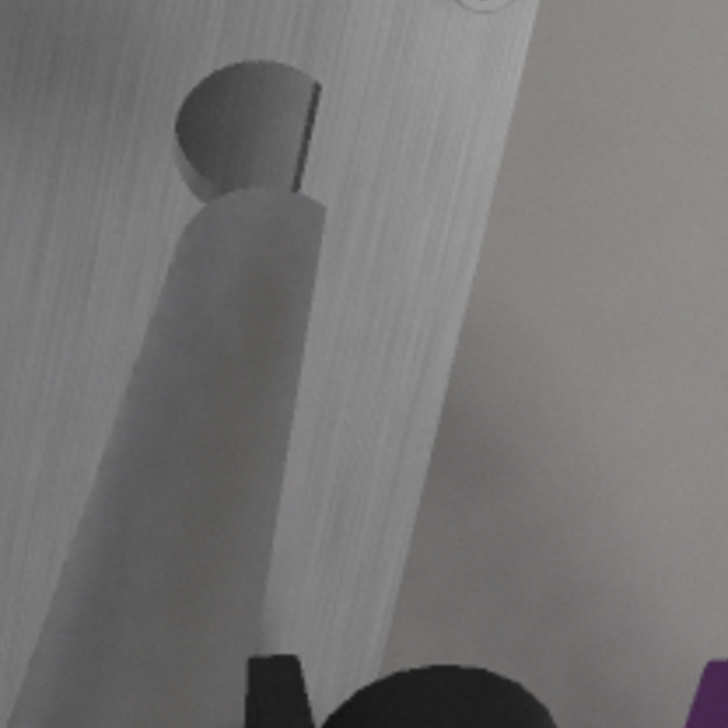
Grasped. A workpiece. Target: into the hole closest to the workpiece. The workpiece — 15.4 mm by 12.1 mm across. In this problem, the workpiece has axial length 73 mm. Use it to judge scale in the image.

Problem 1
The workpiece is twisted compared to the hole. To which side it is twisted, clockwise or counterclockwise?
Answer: Counterclockwise

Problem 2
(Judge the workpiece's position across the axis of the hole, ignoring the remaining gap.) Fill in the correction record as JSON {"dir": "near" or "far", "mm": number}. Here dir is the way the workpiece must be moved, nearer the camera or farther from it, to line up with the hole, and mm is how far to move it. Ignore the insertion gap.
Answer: {"dir": "near", "mm": 1.8}

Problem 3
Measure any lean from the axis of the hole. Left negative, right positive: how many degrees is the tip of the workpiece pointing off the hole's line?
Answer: 7°

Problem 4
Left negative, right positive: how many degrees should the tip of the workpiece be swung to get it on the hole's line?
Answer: -7°

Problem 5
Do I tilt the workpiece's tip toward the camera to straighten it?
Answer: Yes.

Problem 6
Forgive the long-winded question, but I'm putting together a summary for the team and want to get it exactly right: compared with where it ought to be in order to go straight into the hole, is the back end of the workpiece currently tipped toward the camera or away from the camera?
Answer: Toward
